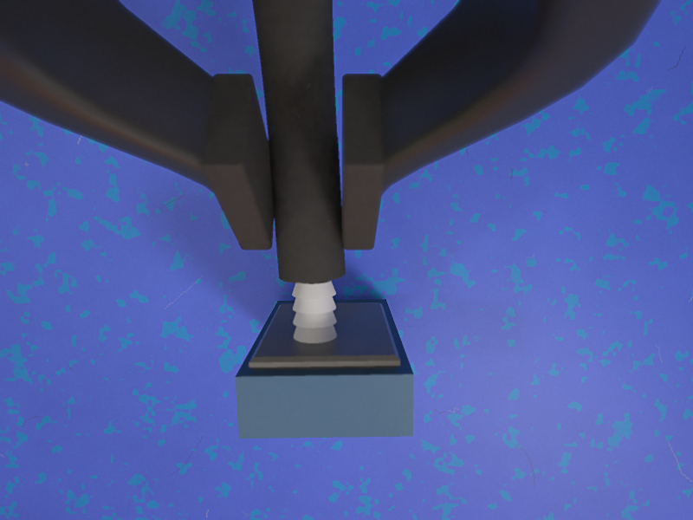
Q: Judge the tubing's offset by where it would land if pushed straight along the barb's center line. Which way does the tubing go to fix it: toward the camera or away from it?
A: Away from the camera, 2 mm.
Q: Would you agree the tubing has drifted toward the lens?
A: Yes
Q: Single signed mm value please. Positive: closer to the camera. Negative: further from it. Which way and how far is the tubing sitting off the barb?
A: 2
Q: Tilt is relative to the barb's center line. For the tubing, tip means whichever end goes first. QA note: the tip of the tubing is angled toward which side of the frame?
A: Right
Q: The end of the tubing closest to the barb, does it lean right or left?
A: It leans right.
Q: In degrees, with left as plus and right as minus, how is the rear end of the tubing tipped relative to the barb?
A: +2°
